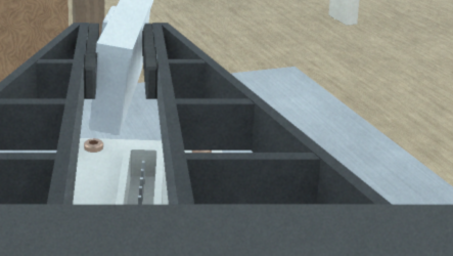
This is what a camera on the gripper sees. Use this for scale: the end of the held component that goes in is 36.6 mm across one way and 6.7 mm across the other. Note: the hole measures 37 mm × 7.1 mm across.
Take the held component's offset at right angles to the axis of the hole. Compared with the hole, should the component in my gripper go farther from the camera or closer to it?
It should go farther from the camera.

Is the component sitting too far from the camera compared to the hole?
No

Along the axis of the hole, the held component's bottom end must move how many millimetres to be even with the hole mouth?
24.5 mm

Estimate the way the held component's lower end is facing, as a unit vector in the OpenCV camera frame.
[-0.12, 0.94, 0.31]

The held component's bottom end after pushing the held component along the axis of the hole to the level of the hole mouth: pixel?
(118, 191)

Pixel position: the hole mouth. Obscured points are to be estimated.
(140, 186)

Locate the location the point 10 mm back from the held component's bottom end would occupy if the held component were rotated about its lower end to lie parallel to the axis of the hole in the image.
(117, 56)

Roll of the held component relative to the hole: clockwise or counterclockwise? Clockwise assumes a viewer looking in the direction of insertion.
clockwise

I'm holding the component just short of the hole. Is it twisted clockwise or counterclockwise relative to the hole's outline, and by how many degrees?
Clockwise, 4 degrees.

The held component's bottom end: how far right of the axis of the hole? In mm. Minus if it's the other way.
-5.3

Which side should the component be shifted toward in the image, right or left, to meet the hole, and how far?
Right, 5.3 mm

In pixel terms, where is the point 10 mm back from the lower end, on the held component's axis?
(123, 57)

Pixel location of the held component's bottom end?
(117, 97)

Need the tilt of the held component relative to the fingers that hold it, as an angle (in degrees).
88

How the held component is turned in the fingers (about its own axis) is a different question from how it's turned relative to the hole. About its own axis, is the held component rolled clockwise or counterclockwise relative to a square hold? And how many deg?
9° clockwise

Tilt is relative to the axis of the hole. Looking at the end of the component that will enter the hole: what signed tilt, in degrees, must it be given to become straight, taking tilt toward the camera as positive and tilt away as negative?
2°

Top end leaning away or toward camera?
toward
